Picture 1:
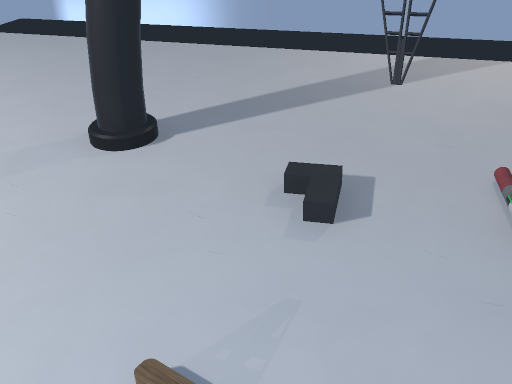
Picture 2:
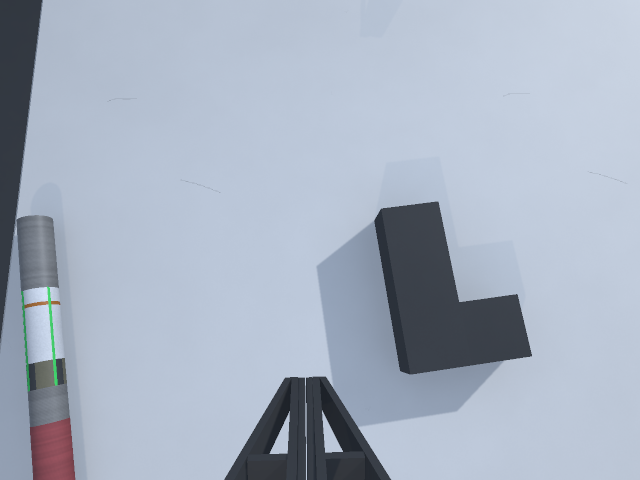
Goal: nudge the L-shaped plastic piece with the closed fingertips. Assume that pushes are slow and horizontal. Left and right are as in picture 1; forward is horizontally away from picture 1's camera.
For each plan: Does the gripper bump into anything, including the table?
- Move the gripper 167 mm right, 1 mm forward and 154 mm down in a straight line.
Yes
